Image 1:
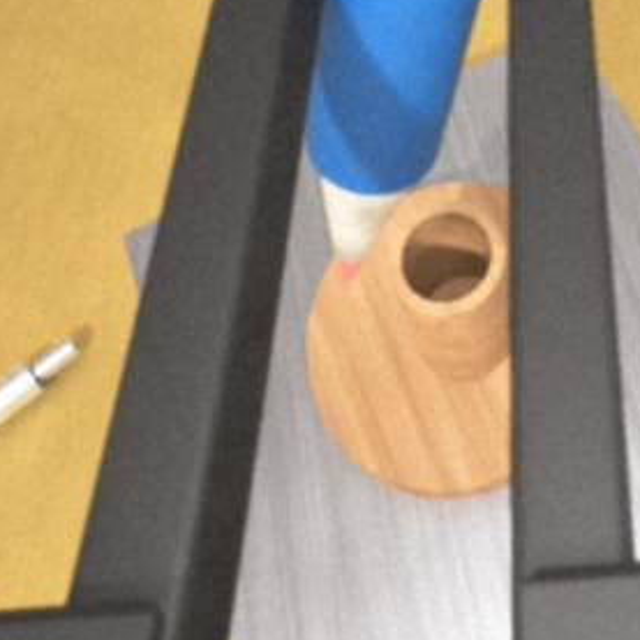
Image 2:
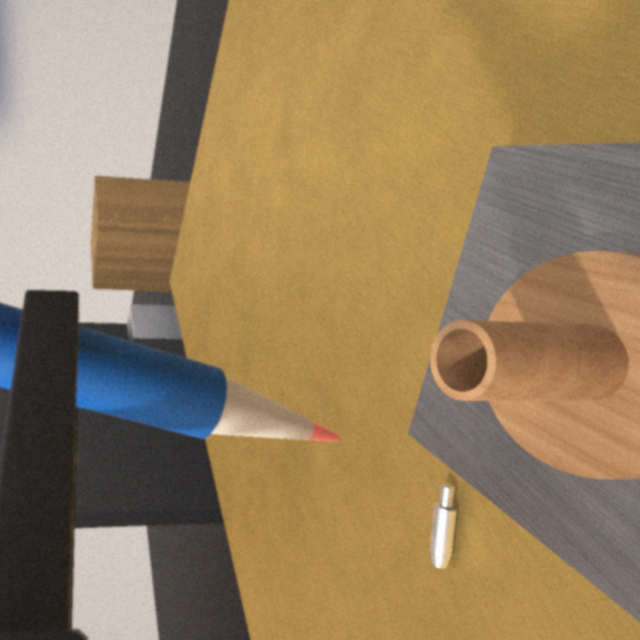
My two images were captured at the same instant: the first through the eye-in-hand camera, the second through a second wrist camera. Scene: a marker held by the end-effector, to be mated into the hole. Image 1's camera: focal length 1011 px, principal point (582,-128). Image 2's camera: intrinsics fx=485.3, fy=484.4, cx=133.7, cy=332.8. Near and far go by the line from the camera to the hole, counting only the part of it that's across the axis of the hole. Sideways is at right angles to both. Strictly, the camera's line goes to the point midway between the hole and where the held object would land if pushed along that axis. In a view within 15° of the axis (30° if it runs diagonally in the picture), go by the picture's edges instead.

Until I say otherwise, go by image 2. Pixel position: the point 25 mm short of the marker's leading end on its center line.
(257,416)

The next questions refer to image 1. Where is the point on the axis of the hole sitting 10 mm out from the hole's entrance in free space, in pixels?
(440,236)

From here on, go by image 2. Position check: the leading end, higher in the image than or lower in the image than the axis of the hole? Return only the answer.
Lower

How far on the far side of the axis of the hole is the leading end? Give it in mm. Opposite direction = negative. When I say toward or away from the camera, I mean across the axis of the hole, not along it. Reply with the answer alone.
-2.8

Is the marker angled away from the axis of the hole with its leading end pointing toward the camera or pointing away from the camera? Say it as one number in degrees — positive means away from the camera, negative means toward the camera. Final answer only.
8

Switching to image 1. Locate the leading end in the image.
(346,277)

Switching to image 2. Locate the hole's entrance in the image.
(460,360)

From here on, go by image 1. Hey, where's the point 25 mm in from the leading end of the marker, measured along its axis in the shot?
(362,193)

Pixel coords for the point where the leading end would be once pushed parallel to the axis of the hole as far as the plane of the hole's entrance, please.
(386,360)

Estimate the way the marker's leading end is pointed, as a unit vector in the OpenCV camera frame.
[-0.24, 0.74, 0.63]

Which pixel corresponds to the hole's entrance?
(446,256)

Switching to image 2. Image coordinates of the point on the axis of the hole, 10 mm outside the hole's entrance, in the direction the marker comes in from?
(429,359)

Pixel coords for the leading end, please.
(337,438)

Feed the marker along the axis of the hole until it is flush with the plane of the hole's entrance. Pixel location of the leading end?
(474,436)
